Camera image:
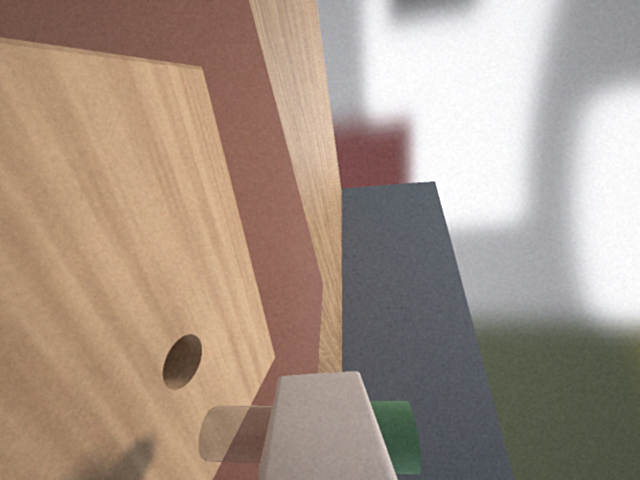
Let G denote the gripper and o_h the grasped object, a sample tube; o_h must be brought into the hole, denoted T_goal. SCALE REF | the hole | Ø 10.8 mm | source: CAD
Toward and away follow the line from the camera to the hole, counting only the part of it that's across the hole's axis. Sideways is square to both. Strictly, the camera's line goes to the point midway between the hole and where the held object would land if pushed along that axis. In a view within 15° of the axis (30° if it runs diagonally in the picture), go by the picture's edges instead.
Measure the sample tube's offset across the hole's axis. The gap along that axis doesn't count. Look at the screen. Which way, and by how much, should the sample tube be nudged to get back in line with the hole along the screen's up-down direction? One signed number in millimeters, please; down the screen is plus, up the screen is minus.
-10.3 mm

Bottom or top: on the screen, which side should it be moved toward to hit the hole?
top

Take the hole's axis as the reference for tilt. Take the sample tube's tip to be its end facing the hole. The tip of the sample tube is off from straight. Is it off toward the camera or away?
toward

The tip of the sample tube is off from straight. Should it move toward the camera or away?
away

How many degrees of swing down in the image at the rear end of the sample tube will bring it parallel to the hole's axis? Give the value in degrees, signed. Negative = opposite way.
+11.4

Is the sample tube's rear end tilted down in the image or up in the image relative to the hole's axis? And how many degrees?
Up, 11.4°
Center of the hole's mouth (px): (184, 361)
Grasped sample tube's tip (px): (208, 432)
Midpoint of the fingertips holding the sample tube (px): (321, 414)
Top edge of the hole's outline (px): (195, 335)
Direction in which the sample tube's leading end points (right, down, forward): [-0.99, 0.06, 0.10]
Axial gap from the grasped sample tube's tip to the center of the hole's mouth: 10.2 mm
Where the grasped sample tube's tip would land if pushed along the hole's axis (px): (165, 419)
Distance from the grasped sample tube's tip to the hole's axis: 10.4 mm
